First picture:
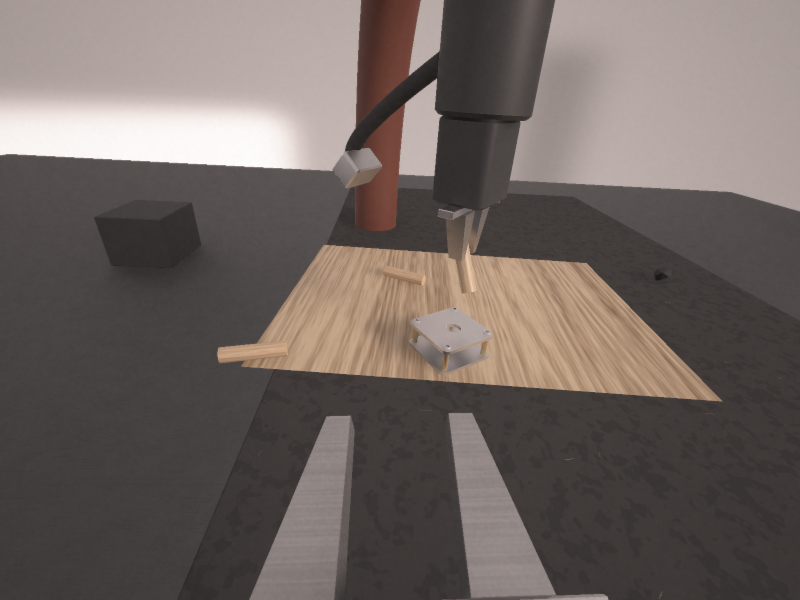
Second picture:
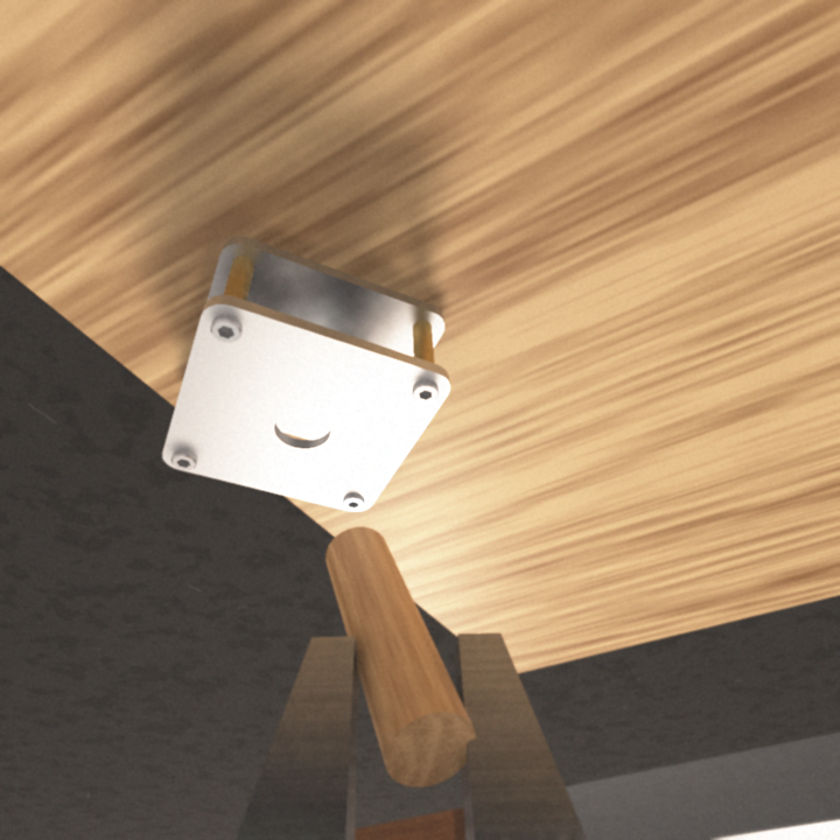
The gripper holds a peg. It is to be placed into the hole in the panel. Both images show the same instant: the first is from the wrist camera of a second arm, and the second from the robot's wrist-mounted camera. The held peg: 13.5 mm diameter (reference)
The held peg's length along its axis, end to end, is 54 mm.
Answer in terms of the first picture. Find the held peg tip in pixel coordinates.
(468, 292)

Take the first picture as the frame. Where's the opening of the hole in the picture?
(453, 328)

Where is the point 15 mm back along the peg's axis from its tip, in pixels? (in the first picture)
(466, 275)

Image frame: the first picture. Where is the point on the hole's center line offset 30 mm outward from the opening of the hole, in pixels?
(457, 299)

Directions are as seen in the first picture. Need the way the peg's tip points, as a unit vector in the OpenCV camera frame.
[0.18, 0.98, 0.04]

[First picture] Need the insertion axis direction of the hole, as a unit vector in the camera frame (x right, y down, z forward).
[-0.06, 0.87, 0.49]

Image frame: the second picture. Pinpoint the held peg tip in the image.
(357, 554)

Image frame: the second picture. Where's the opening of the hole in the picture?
(302, 430)

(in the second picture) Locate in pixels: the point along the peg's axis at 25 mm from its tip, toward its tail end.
(383, 625)

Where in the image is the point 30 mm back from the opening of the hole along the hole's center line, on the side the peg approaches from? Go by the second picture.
(290, 534)

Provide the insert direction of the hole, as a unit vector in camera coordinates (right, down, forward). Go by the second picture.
[-0.03, -0.74, 0.67]

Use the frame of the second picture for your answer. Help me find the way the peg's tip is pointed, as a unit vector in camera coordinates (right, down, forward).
[-0.28, -0.34, 0.90]

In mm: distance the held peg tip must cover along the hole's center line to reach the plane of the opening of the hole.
32.6 mm

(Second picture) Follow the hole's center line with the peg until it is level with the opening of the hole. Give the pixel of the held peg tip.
(361, 441)

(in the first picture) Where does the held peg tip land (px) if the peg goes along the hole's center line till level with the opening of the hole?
(464, 323)

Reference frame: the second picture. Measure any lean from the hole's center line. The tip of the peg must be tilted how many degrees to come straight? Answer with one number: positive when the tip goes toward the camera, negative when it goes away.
+28°

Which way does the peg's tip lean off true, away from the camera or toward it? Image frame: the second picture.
Away

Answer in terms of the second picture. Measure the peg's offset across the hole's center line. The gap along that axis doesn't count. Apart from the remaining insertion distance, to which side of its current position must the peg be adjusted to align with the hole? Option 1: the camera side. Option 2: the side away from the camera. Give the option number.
1

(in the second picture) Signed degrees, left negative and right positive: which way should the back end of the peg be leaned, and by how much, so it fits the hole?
-11°

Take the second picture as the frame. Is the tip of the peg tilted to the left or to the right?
The tip is tilted to the left.

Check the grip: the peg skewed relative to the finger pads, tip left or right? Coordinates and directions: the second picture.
left
